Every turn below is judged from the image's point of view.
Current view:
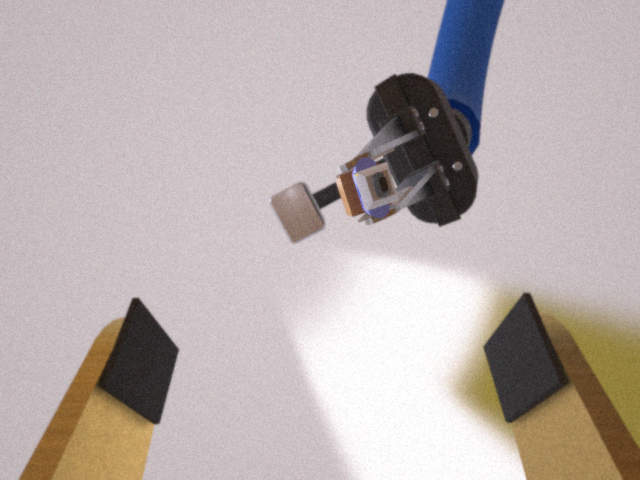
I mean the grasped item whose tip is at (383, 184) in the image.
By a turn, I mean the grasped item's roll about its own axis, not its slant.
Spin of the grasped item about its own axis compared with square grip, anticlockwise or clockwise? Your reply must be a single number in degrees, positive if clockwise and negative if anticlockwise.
8
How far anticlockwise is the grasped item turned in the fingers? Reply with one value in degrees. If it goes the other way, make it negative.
-8
